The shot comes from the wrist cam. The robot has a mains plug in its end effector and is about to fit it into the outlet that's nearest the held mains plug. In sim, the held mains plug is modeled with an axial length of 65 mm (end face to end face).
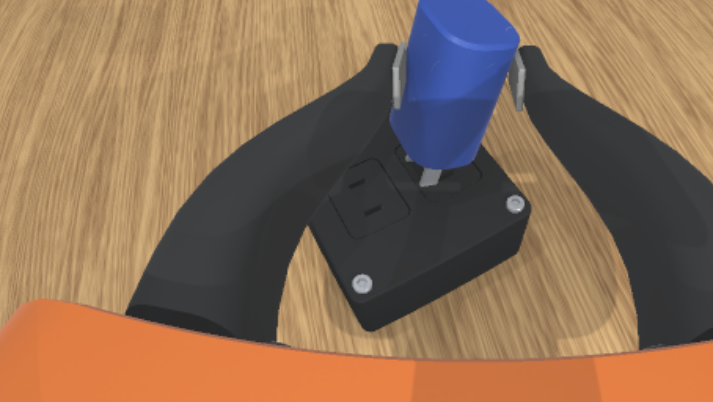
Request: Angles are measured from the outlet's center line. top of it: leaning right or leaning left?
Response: right
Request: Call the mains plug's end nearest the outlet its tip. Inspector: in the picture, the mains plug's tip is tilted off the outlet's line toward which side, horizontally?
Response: Left
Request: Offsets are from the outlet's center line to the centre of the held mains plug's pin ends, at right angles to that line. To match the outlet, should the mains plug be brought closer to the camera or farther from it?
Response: Farther
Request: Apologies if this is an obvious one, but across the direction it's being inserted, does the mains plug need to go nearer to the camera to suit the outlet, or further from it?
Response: further
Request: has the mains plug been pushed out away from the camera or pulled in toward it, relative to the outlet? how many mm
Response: pulled in toward the camera, 5 mm
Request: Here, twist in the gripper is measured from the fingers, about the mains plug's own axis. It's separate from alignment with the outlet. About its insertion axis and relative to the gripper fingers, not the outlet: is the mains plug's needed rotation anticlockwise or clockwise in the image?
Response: clockwise
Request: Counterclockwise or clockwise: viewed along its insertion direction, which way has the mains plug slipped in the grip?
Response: It has slipped counterclockwise in the grip.
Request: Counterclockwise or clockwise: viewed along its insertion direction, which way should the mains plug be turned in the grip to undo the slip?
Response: It should be turned clockwise in the grip.
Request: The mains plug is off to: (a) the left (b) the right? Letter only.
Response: a
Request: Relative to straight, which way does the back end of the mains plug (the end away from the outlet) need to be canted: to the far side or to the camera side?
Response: Camera side
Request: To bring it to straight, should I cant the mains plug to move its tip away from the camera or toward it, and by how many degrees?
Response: Tip away from the camera, 10°
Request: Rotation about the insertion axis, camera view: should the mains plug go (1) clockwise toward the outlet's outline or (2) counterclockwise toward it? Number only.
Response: 2
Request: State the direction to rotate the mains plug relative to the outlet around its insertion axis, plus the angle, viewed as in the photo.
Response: counterclockwise, 6°
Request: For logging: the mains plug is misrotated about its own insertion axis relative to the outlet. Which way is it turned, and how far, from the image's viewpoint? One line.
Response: clockwise 6 degrees
